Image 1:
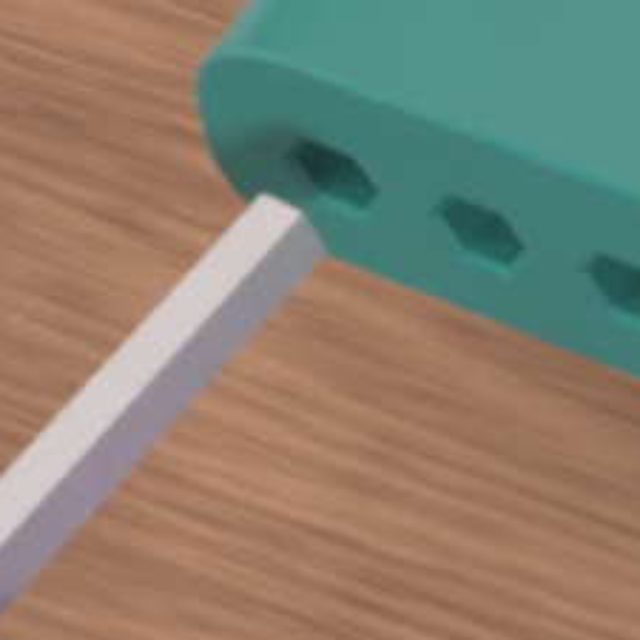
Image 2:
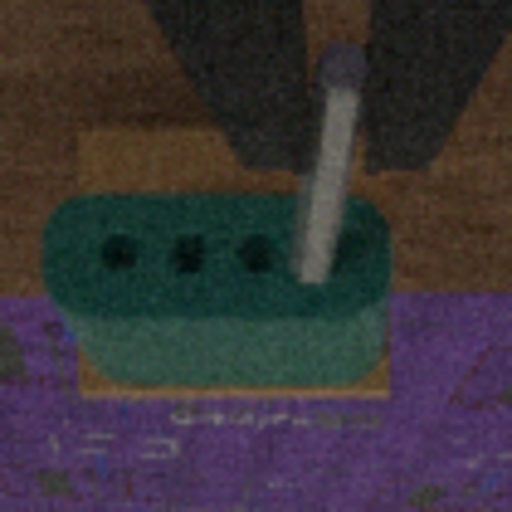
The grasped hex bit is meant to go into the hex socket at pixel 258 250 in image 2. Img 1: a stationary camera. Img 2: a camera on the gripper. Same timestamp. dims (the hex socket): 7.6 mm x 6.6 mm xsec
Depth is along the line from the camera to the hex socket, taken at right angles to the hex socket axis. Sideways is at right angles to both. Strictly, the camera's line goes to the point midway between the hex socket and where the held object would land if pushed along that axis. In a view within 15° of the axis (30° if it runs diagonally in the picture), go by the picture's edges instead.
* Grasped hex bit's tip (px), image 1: (290, 227)
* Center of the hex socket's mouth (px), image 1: (479, 237)
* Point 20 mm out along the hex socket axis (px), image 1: (347, 429)
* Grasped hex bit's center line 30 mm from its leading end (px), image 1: (41, 501)
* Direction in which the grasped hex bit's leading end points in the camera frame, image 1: [0.49, -0.71, 0.50]
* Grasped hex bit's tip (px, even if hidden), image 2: (310, 265)
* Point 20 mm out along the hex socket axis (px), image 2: (250, 197)
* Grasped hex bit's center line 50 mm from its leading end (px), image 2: (334, 125)
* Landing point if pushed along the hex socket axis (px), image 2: (311, 288)
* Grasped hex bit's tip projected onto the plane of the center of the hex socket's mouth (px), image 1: (356, 134)
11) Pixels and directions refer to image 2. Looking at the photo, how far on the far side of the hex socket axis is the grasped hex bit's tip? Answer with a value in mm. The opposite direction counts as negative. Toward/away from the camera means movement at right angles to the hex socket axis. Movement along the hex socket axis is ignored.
-8
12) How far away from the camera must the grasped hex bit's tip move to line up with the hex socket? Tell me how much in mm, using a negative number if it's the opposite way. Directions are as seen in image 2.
8
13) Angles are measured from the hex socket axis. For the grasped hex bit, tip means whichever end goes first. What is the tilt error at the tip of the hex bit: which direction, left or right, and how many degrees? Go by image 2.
Left, 5°
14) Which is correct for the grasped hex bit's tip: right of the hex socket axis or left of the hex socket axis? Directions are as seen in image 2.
Right
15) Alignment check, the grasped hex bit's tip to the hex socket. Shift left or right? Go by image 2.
Left
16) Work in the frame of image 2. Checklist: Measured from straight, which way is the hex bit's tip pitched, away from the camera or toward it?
The tip is pitched 4° away from the camera.
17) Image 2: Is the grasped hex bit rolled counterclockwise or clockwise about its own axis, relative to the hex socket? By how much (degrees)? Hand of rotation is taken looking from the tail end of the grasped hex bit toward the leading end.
0 degrees
